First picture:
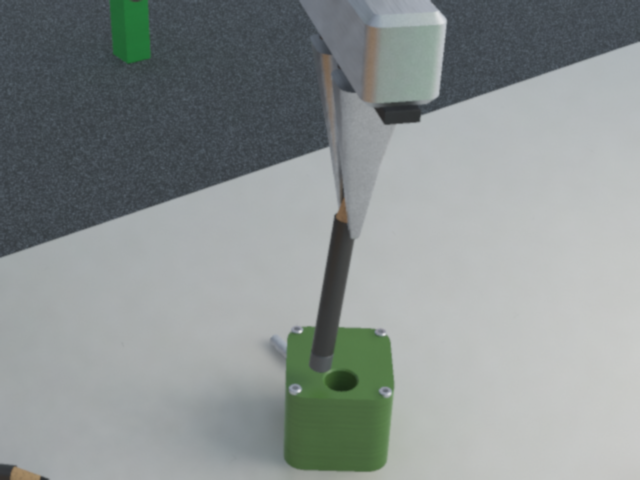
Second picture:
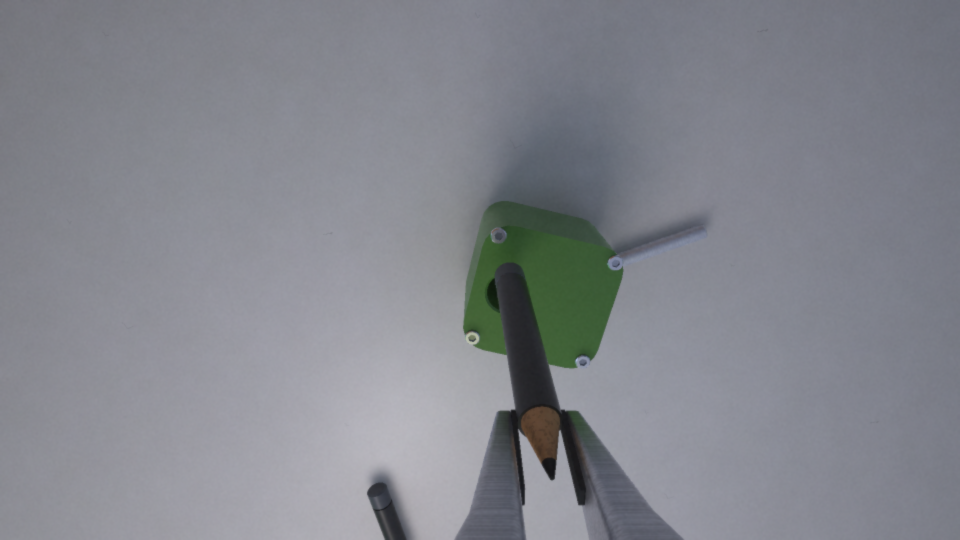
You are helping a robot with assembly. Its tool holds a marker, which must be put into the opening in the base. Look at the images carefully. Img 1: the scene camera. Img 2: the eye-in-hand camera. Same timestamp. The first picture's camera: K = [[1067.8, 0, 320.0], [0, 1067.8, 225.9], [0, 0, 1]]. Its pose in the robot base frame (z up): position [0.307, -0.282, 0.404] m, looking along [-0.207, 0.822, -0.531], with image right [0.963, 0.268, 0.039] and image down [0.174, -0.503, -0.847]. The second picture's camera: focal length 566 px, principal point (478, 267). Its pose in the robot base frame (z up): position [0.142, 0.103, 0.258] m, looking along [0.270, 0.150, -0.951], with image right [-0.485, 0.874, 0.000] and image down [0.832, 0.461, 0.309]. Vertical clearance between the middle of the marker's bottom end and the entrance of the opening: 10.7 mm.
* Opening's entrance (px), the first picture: (340, 379)
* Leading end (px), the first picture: (319, 367)
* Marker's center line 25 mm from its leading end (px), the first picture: (326, 328)
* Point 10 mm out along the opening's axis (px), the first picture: (341, 365)
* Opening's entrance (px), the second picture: (507, 293)
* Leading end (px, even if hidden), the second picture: (509, 274)
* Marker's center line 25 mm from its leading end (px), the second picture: (515, 303)
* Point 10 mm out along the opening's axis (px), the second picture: (508, 301)
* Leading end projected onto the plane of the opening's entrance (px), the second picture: (507, 266)
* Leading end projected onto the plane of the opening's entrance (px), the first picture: (318, 382)

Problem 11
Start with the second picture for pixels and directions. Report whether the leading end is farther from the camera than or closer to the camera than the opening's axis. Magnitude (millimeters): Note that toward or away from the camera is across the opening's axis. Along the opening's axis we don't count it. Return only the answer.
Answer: 12.0 mm closer

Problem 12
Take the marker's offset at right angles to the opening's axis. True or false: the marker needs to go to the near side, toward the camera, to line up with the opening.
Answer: False

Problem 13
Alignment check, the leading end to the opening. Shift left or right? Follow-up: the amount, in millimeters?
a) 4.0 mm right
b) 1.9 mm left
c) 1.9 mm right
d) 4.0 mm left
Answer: b

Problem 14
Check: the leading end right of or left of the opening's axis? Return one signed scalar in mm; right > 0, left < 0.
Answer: 1.9

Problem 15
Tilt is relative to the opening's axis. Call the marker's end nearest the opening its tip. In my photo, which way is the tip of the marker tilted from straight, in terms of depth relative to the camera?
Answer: Toward the camera

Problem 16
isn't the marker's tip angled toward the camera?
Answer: yes

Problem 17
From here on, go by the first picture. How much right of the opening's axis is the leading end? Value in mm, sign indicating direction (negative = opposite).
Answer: -11.7

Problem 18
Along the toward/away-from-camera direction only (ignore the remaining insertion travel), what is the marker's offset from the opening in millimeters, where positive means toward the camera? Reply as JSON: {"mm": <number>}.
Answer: {"mm": 3.3}

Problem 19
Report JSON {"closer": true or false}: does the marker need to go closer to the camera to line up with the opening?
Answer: {"closer": false}
